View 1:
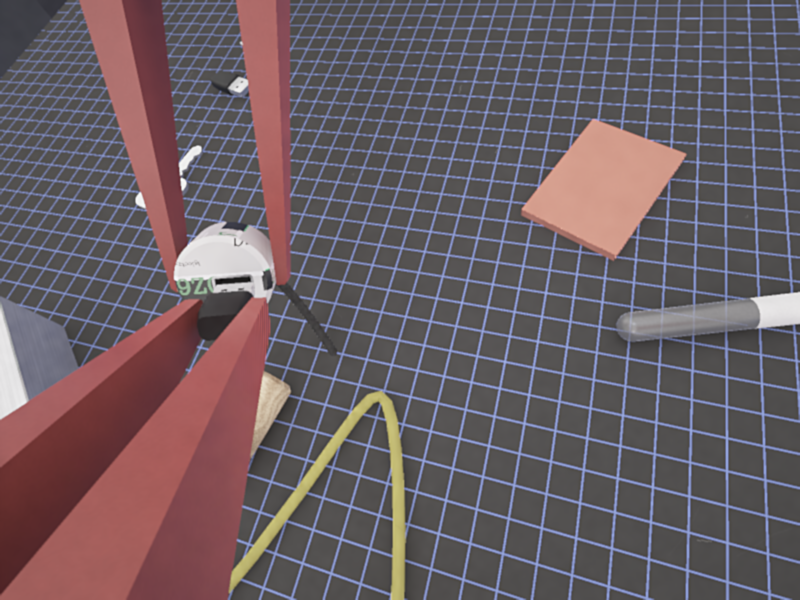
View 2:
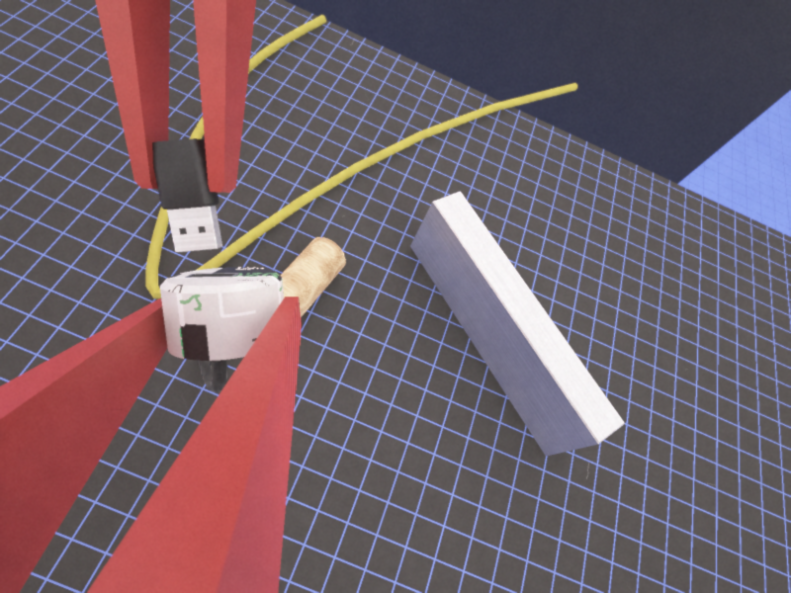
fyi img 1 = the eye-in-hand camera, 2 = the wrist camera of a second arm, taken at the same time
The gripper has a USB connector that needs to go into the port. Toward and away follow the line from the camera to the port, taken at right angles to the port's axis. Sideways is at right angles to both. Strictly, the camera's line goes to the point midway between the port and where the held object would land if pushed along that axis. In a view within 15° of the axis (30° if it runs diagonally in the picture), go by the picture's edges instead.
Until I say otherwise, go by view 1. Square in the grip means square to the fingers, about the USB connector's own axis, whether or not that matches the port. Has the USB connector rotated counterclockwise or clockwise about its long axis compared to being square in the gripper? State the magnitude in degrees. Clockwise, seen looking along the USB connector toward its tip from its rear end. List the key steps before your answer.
Across its tip, its midline runs from (217,291) to (254,288)
Square in the fingers, that would run from (217,291) to (254,288)
So it's rolled about 0°
Answer: 0 degrees
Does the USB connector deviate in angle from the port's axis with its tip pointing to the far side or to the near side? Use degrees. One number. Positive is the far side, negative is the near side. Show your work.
If it were straight, the USB connector would be seen about 26° from end-on
It's seen about 22° from end-on
Its rear end leans 26 - 22 = 4° to the near side, so its tip points to the far side
Answer: 4
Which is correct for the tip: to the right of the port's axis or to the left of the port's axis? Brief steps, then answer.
Tip at (236,289), port at (233,283)
Gap along the axis ≈ 7.7 mm
Pushed straight in, it lands at (240,281)
Its miss has a component of 5.1 px right
Scale that way ≈ 2.99 px/mm
Offset = 5.1 / 2.99 = 1.7 mm
Answer: right
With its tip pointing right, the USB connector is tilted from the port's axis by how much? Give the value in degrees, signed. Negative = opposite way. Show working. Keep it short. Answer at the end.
Tip at (236,289)
20 mm back along its center line: (227,313)
If it were straight, that would be at (222,315)
The difference has a component of 3.3 px right
At about 3.53 px/mm, that's 3.3 / 3.53 = 0.9 mm
Its rear end leans asin(0.9 / 20) = 3° that way, so its tip points left
Answer: -3
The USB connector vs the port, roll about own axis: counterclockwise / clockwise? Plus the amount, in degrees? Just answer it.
clockwise, 1 degree
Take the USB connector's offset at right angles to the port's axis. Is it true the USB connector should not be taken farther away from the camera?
No
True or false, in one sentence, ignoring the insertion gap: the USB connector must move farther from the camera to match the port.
True, it must move farther from the camera.
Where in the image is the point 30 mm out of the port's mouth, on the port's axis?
(211,322)
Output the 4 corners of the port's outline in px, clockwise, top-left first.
(213,278), (250,276), (252,288), (216,291)
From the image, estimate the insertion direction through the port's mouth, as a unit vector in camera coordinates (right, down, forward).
[-0.11, -0.41, 0.91]
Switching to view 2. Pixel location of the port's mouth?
(212,275)
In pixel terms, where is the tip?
(199,249)
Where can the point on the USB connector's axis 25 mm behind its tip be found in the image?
(182,158)
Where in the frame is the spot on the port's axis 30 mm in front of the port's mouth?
(201,168)
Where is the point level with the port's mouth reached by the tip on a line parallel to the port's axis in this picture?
(202,275)
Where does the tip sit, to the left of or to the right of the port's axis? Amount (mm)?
left, 2.7 mm
